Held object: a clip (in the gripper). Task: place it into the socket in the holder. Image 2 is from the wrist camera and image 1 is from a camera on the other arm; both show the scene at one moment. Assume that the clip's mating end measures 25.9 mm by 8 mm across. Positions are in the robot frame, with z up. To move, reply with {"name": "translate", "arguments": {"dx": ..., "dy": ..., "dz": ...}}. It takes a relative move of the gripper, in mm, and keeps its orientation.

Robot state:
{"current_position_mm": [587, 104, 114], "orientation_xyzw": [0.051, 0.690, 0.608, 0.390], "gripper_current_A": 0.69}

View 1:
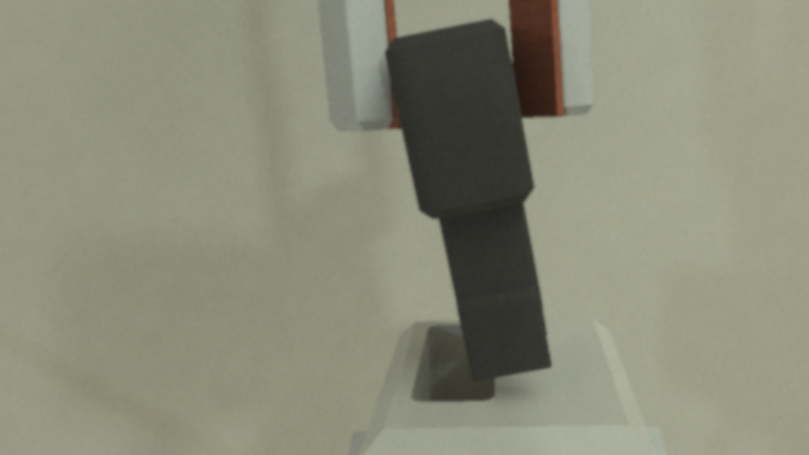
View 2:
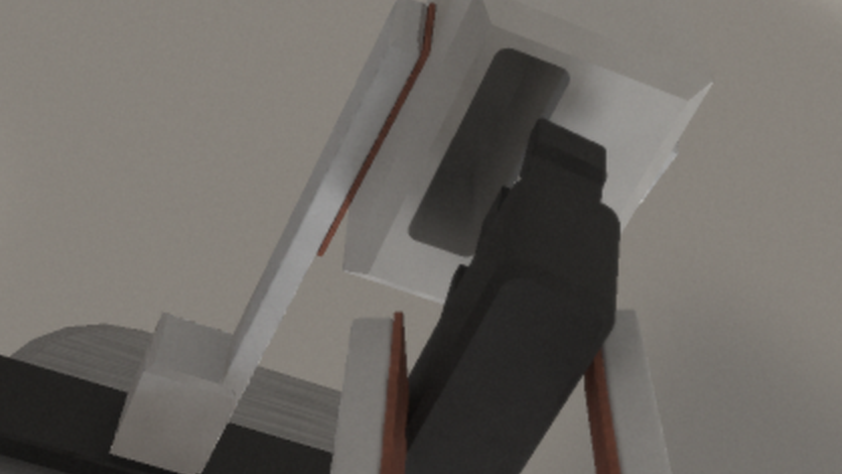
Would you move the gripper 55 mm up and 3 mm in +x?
{"name": "translate", "arguments": {"dx": 3, "dy": 0, "dz": 55}}
